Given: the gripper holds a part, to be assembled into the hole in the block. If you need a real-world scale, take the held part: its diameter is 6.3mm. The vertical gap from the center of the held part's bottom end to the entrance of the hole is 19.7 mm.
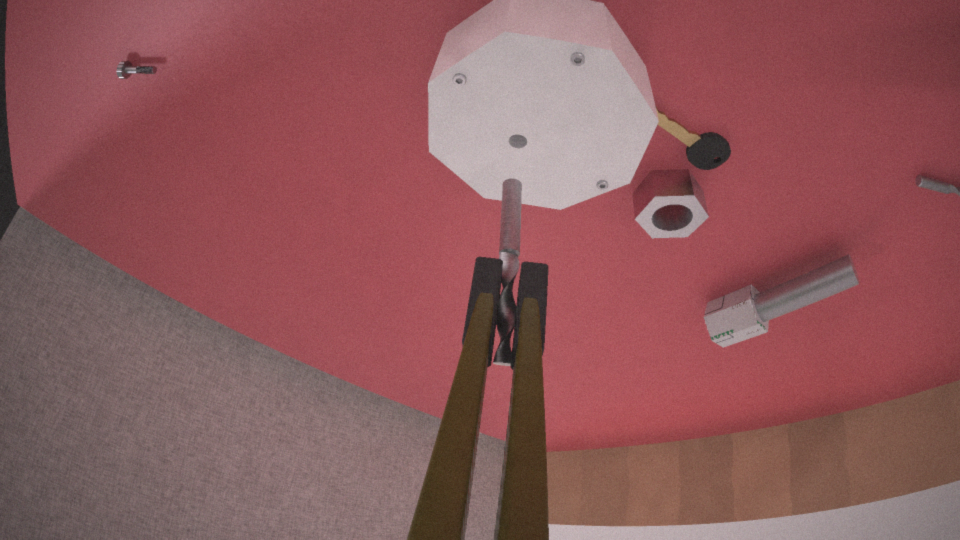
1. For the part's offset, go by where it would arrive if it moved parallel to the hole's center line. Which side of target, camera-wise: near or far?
Far.
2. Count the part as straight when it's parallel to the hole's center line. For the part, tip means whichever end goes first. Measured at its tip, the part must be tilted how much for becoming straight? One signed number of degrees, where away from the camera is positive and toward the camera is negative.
+5°
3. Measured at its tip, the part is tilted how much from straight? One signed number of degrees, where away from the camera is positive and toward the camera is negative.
-5°
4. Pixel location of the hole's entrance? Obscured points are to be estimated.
(517, 141)
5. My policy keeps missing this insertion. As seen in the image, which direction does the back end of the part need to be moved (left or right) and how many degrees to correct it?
Left, 3 degrees
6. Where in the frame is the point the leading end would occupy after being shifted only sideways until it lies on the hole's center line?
(513, 181)
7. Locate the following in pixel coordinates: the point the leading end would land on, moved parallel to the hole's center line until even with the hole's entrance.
(516, 142)
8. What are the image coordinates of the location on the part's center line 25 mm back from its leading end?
(509, 248)
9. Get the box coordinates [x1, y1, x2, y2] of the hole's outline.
[508, 134, 527, 148]
